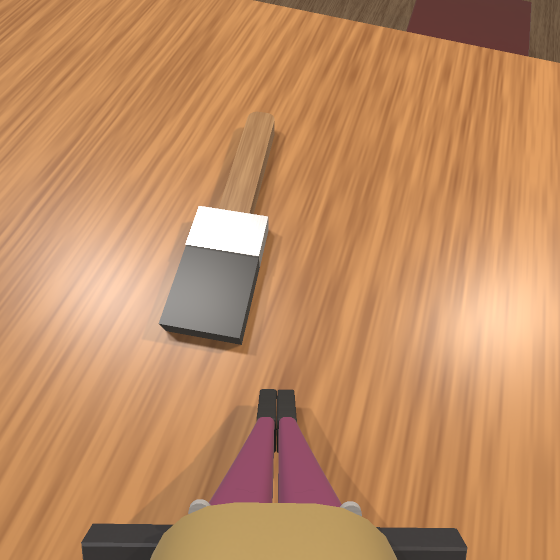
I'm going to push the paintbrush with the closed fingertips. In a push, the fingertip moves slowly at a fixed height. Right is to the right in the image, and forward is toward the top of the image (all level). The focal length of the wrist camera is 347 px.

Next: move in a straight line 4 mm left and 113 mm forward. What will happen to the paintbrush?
It slides along with almost no turn.

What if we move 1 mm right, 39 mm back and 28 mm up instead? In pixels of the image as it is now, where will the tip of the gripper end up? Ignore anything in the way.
(281, 522)
